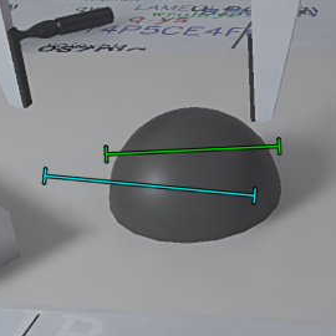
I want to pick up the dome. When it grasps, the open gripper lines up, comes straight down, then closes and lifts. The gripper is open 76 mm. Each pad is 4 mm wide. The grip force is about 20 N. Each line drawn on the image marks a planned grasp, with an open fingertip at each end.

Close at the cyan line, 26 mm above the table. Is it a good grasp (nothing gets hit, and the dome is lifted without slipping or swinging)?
No.
